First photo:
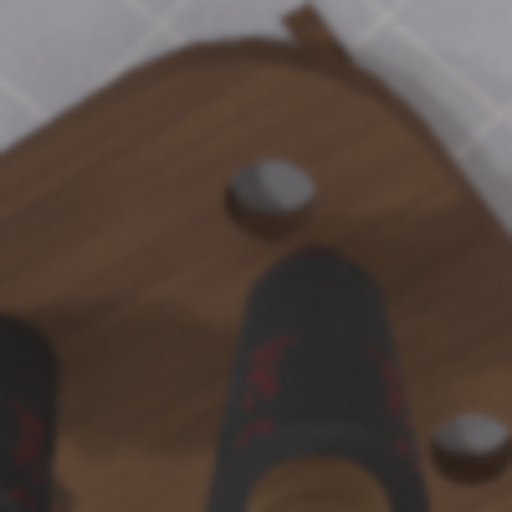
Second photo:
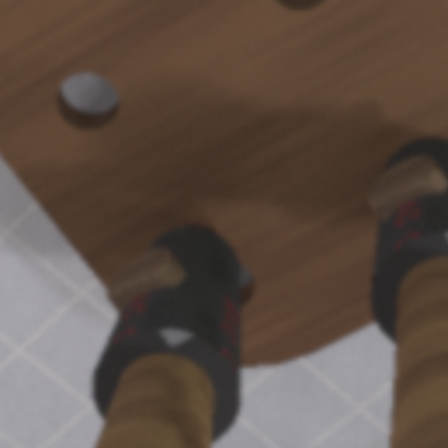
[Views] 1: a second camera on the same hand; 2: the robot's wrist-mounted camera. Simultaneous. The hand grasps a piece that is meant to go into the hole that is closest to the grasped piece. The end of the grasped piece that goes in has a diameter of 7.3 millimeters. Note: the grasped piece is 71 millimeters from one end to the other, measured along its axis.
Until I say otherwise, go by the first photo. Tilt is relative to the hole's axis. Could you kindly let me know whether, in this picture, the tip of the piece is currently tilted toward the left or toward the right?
The tip is tilted toward the left.
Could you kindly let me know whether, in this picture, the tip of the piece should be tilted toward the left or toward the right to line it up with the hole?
The tip should be tilted toward the right.
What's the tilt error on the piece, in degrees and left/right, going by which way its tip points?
3° left
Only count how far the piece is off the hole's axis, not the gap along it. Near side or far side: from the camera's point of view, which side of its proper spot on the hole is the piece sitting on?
Far side
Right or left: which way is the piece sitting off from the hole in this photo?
right
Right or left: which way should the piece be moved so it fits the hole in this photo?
left
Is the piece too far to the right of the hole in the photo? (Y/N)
Y
